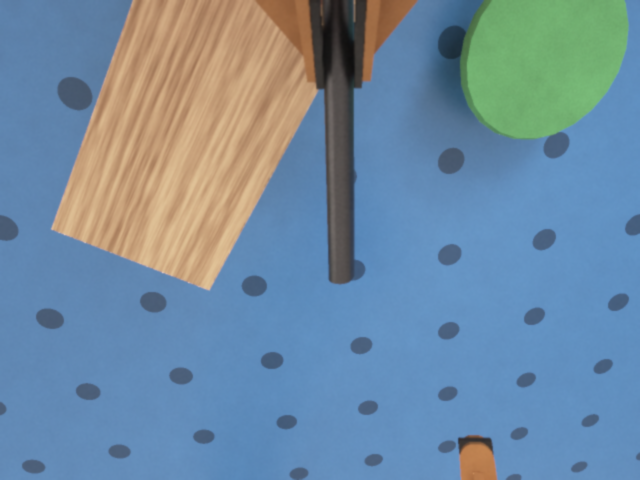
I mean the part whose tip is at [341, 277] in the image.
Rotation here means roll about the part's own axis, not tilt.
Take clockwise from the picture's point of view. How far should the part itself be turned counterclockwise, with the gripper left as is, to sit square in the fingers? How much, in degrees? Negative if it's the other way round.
19
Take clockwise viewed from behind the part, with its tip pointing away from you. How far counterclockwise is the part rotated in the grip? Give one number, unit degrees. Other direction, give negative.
-19
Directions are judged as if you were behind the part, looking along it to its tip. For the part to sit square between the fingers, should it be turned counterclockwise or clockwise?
counterclockwise
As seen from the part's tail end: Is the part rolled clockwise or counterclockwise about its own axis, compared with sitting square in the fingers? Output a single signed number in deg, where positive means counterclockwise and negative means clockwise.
-19
